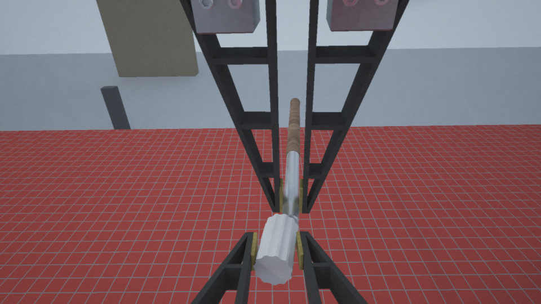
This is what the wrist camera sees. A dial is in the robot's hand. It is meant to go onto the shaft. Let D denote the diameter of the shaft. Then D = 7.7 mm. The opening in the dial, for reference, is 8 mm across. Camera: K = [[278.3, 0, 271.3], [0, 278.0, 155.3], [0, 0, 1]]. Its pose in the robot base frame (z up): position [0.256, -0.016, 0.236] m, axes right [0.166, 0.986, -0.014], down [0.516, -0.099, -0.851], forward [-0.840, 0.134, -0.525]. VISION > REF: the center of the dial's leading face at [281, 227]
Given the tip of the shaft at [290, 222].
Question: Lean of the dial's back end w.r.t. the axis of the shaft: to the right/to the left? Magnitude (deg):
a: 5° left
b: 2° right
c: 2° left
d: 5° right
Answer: a
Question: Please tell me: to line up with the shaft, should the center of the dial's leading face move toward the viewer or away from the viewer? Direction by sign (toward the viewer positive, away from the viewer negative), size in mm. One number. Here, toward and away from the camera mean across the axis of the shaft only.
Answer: 0
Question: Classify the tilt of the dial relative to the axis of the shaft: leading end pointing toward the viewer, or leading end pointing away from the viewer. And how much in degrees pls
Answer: Away, 4°
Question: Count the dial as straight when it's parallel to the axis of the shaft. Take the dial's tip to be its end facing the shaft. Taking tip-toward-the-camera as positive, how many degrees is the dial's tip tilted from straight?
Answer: -4 degrees
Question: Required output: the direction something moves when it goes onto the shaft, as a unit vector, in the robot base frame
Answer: [-0.97, 0.25, -0.04]
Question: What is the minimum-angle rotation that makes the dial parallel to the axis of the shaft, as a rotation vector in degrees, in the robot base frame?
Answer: [1, 4, 5]
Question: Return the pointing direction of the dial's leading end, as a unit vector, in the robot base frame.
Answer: [-0.94, 0.33, -0.11]
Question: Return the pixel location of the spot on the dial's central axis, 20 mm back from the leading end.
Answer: [274, 262]
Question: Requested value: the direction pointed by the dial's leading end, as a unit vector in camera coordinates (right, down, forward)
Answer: [0.17, -0.42, 0.89]
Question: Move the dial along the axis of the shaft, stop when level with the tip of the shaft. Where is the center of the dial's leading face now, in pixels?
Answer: [282, 222]
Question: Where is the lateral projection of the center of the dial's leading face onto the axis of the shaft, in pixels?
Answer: [290, 227]
